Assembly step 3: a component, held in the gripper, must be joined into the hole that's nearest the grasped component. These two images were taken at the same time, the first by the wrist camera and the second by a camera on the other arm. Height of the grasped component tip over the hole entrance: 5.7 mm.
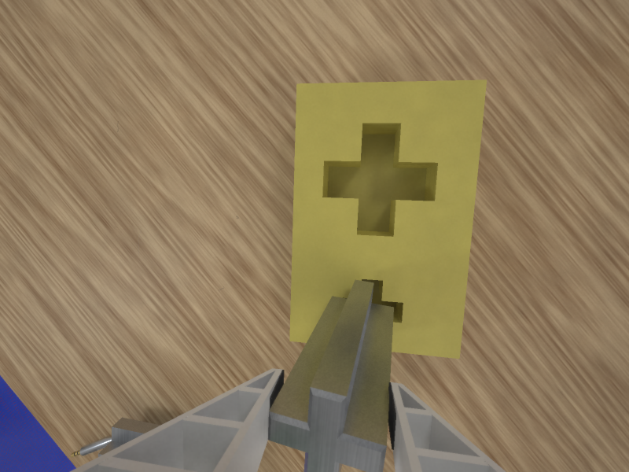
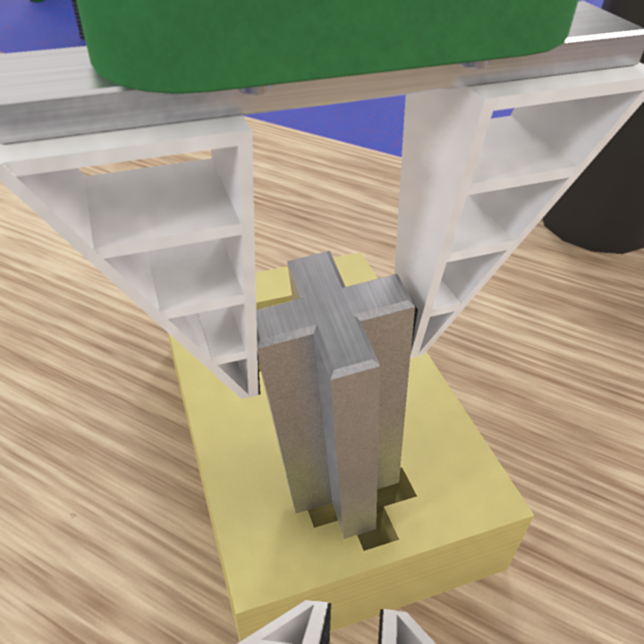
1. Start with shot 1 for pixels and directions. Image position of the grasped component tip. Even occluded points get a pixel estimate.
(361, 308)
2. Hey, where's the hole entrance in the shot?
(370, 310)
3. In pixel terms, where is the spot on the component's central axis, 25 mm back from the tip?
(355, 331)
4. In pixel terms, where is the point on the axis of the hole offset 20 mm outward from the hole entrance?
(372, 324)
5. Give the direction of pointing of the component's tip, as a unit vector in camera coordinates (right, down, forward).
[0.27, -0.21, 0.94]
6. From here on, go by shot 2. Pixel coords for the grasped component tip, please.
(343, 485)
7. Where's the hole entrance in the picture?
(359, 496)
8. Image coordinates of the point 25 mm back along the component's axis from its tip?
(340, 447)
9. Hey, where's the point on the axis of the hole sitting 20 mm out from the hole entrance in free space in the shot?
(364, 460)
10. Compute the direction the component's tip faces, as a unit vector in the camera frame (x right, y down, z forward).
[0.07, 0.63, 0.77]
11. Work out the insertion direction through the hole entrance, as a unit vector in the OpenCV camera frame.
[-0.02, 0.74, 0.68]
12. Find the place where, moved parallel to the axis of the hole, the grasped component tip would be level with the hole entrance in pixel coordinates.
(342, 494)
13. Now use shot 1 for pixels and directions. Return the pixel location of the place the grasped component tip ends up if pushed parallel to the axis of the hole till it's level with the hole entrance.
(361, 305)
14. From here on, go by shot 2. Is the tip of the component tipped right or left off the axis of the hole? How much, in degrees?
4 degrees right
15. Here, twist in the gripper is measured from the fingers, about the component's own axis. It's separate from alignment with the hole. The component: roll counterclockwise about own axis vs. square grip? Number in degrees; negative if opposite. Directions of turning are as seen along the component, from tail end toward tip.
-3
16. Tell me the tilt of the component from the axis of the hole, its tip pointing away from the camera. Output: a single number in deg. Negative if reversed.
9
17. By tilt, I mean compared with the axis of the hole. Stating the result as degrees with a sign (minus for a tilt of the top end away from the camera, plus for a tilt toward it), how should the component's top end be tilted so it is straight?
-9°
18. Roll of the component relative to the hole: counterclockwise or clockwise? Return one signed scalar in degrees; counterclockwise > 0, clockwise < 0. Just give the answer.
-3
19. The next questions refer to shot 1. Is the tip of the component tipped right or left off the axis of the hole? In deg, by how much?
8 degrees right
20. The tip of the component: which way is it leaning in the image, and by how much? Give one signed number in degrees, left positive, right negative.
-8°
